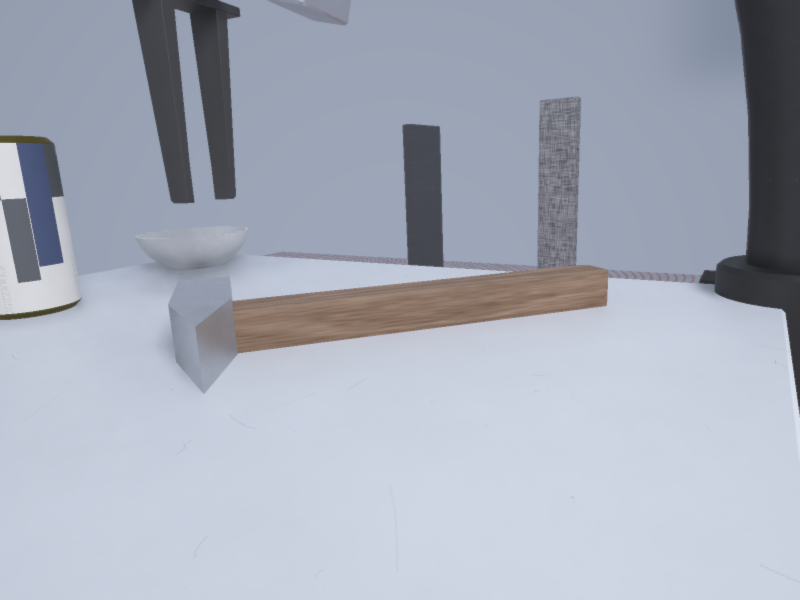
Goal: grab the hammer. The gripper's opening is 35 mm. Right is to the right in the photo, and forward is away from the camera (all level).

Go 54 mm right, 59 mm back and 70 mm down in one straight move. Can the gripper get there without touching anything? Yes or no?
No
